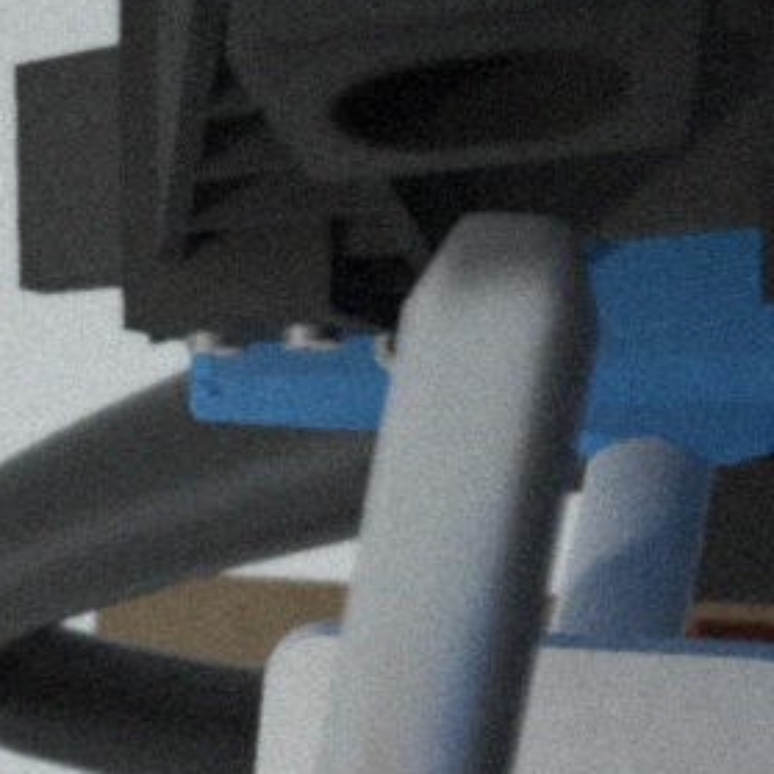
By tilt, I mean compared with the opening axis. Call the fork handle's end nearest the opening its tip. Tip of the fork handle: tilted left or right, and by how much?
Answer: Right by 9°

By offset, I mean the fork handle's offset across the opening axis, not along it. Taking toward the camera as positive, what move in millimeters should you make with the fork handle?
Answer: 5 mm

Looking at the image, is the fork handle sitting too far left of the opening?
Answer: No

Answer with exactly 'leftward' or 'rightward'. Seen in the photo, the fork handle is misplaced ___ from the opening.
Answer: rightward
